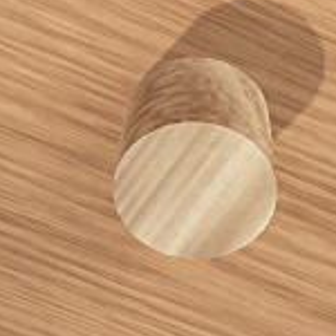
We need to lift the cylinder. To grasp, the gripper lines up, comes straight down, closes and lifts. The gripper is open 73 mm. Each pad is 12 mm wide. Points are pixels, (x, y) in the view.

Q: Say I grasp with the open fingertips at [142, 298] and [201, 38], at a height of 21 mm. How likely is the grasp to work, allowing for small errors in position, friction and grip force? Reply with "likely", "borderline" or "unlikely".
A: likely
